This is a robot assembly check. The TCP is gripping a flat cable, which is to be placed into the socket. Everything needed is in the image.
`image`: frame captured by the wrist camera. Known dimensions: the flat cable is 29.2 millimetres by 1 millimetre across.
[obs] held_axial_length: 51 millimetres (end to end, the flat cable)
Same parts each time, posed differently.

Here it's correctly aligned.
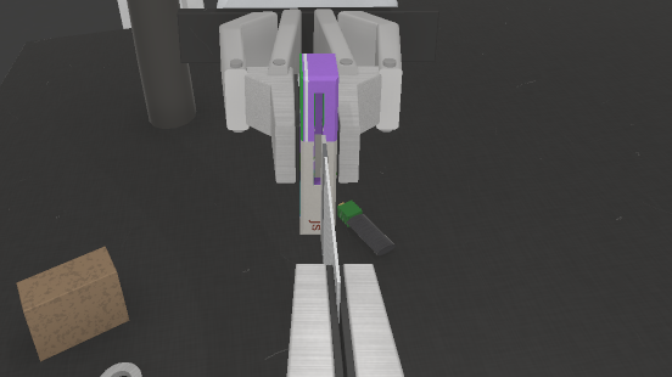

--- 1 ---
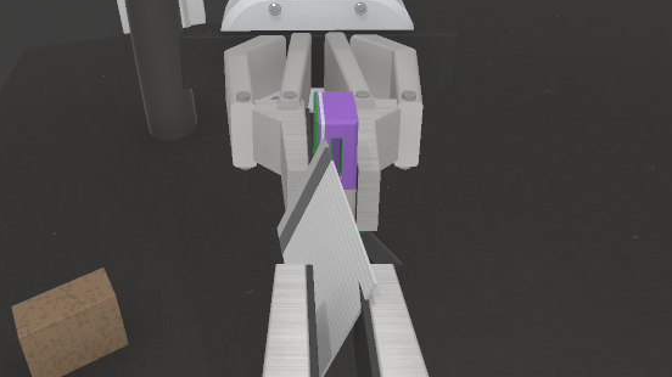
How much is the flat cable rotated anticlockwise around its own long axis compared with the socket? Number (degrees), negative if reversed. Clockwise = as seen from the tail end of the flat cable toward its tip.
-24
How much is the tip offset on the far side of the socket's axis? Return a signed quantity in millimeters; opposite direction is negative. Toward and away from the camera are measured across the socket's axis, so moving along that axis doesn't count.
-3
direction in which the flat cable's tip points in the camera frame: [-0.11, -0.37, 0.92]

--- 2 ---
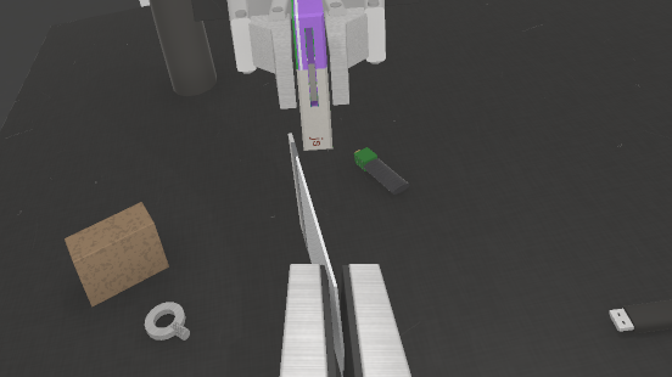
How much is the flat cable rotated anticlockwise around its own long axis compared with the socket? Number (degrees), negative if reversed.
2
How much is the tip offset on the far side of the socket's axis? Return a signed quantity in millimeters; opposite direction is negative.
-1
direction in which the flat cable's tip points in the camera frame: [-0.13, -0.40, 0.91]

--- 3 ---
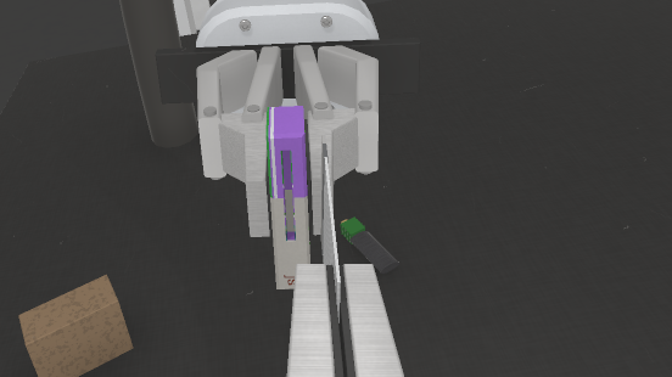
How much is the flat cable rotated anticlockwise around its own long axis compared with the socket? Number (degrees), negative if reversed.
-2
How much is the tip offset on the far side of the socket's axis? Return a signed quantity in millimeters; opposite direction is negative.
-12
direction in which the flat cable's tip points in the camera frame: [0.02, -0.38, 0.93]

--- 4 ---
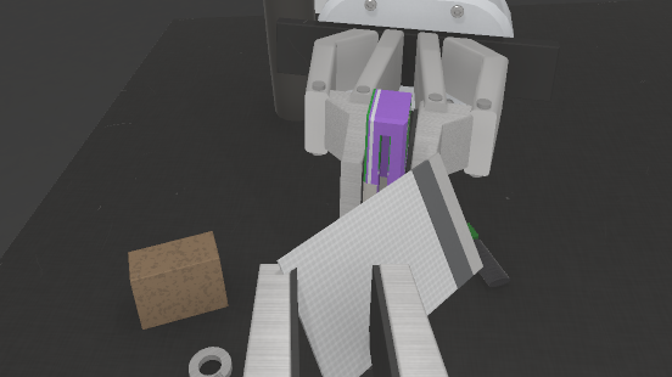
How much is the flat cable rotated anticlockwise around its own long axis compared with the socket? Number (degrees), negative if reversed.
30
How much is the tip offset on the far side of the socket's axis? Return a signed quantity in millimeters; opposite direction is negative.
-7
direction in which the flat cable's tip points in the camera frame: [0.76, -0.31, 0.58]

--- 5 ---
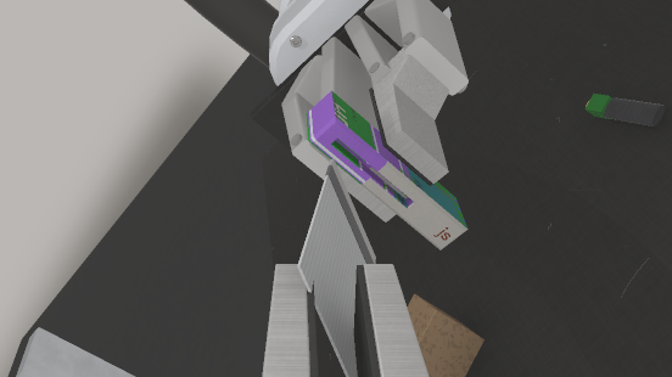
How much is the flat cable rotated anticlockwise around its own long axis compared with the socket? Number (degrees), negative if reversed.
-22
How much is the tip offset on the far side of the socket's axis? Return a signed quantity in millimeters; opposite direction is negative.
0
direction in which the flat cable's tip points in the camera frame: [0.21, -0.21, 0.96]

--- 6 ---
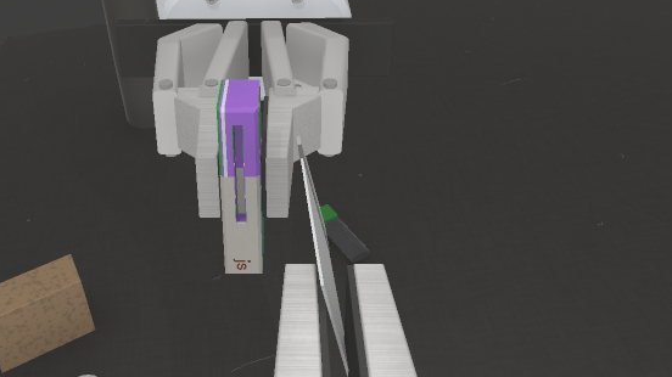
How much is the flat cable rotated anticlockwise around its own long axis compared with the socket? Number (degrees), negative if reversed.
13
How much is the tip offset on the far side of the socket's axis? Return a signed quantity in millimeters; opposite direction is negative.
-1
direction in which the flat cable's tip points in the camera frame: [-0.05, -0.38, 0.92]

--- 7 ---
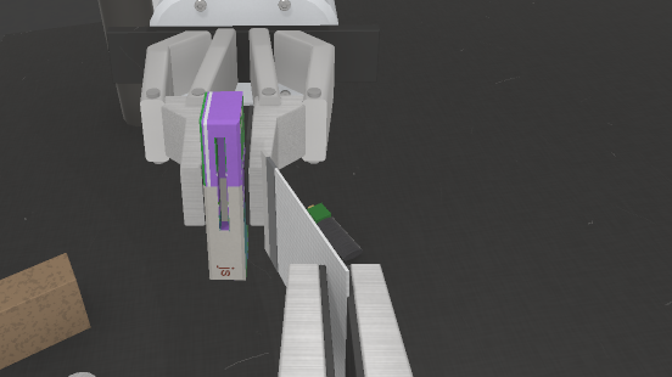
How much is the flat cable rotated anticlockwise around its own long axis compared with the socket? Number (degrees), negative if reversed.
0
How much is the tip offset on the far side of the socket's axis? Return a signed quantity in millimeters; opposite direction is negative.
-3
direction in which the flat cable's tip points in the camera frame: [-0.31, -0.27, 0.91]
